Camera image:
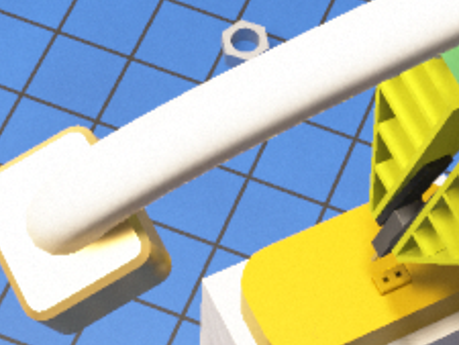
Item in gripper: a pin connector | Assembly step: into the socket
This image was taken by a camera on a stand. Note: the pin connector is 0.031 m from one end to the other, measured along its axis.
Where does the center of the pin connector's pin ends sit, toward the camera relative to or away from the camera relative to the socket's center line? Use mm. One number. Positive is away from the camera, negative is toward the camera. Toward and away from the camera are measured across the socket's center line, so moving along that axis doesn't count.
1

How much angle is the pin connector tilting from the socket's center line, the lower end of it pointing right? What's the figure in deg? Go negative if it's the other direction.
-12

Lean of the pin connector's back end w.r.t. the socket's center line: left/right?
Right

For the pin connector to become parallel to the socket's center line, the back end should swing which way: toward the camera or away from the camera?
Away

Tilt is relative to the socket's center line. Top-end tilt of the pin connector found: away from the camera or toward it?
The top end is tilted 5° toward the camera.

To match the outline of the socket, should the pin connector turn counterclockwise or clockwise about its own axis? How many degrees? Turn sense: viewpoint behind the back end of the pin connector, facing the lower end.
Unclear from this view: probably between 16 degrees clockwise and 13 degrees counterclockwise. A closer look or another angle would help.

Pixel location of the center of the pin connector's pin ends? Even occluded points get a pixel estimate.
(379, 257)

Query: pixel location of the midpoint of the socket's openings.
(392, 276)

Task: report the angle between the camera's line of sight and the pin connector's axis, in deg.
26 degrees

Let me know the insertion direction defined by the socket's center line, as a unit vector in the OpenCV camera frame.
[-0.10, 0.62, 0.78]

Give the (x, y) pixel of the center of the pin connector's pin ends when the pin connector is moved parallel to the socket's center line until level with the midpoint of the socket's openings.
(376, 271)
